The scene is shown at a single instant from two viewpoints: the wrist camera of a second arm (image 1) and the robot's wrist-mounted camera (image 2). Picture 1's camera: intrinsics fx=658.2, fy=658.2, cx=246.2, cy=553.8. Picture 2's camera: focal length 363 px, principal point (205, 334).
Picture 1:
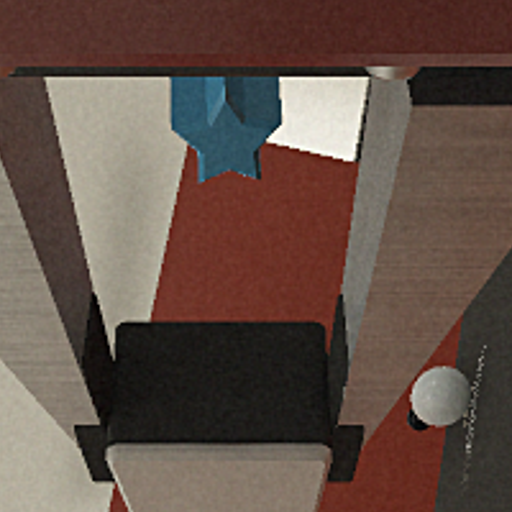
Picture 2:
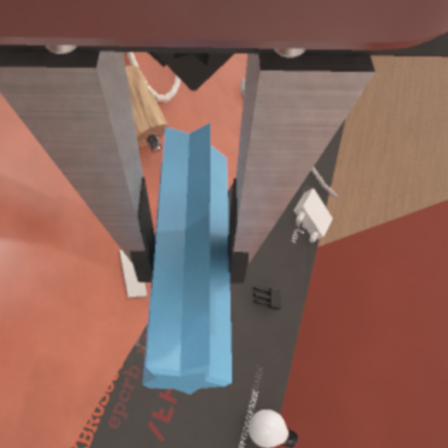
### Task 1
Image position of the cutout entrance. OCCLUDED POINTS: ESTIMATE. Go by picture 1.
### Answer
(223, 379)

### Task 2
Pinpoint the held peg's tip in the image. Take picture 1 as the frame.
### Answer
(227, 146)

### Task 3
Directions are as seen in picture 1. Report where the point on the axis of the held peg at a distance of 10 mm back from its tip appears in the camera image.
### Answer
(226, 115)

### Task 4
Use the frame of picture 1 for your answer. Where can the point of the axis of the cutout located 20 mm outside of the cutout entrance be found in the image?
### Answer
(224, 298)

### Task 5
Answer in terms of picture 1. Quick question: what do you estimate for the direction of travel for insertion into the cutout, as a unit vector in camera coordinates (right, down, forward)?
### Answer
[0.00, 0.95, -0.32]

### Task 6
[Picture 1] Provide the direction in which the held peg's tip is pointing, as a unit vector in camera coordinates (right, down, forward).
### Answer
[0.04, 0.95, -0.32]

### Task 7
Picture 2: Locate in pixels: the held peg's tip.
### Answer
(192, 149)

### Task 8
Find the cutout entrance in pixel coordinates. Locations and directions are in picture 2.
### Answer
(194, 35)

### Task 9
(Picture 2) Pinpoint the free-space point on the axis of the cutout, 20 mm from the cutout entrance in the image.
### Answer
(192, 63)

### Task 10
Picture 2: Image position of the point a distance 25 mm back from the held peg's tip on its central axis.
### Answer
(190, 197)

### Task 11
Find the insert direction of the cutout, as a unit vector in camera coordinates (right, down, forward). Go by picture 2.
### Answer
[0.03, -0.92, 0.38]

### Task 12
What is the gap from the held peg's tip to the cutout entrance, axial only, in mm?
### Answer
68.1 mm

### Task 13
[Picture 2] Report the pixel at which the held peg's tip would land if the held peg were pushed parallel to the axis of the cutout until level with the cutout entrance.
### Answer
(199, 42)

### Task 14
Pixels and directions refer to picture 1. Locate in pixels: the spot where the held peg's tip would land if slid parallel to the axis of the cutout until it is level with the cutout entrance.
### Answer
(224, 388)

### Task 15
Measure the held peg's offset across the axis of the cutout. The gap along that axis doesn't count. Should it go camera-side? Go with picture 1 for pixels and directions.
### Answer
Yes.

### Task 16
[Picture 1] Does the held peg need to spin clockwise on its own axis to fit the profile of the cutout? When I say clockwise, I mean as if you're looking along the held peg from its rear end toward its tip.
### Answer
no

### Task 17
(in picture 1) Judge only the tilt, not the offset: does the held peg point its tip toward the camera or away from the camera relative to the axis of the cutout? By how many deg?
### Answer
0°

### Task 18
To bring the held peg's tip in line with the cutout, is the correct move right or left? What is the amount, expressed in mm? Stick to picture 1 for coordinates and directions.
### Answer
left, 0.3 mm

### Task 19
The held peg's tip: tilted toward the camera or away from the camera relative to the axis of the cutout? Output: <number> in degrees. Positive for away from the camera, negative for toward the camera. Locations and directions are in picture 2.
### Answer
2

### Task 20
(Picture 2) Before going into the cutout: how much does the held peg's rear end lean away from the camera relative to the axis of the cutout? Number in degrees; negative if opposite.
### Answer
-2
